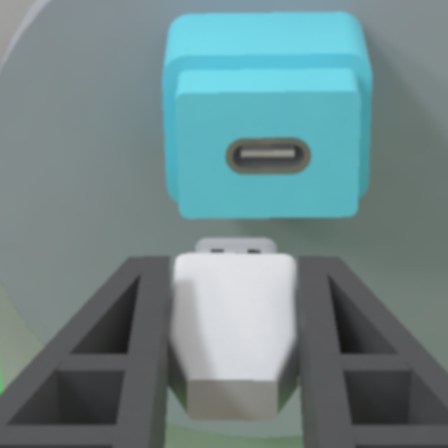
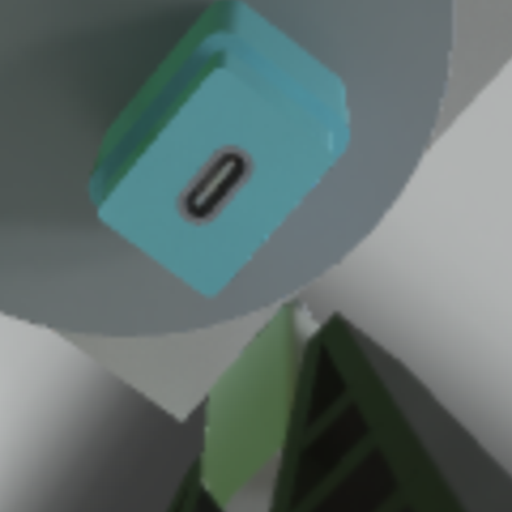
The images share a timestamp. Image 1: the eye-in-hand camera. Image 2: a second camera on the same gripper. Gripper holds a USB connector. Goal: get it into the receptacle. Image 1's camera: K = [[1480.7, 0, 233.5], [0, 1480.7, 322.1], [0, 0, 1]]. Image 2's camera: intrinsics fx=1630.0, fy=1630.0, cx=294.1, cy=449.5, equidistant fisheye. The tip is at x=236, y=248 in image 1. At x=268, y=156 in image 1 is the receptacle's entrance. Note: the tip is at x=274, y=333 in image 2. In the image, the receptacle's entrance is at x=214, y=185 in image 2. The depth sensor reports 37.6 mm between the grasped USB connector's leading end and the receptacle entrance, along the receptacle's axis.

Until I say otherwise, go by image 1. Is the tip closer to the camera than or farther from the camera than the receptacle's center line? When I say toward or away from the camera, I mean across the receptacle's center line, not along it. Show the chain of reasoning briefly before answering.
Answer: Image 1: tip at x=236, y=248, receptacle at x=268, y=156
Image 2: tip at x=274, y=333, receptacle at x=214, y=185
Let g be the gap along the axis, d the offset away from image 1's camera, and s the offset to the right in image 1
s ≈ -3.8 mm
In image 1 it looks 9.2 mm out along the axis: 0.39 g + 0.92 d + 0.02 s = 9.2
In image 2 it looks 12.8 mm out along the axis: 0.34 g - 0.49 d + 0.8 s = 12.8
Solving: g = 37.9 mm, d = -6.0 mm
=> Closer

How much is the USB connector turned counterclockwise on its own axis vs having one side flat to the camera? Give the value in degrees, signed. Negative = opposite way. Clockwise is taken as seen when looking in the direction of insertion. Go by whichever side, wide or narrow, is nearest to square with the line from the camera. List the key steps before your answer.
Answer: Across its tip, its midline runs from x=196, y=247 to x=276, y=248
Square to the camera, that would run from x=196, y=247 to x=276, y=249
So it's rolled about 1° counterclockwise
=> 1

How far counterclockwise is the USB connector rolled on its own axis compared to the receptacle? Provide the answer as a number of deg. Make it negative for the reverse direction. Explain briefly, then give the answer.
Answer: Across its tip, its midline runs from x=196, y=247 to x=276, y=248
Matched to the receptacle, that would run from x=196, y=248 to x=276, y=247
So it's rolled about 1° clockwise
=> -1
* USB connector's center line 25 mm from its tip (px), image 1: x=233, y=376
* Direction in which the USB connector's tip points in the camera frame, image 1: [0.01, -0.49, 0.87]
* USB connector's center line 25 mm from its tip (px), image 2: x=272, y=467
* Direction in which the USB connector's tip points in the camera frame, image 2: [-0.01, -0.48, 0.88]
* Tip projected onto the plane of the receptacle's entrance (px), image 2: x=277, y=191
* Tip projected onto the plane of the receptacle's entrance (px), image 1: x=237, y=112
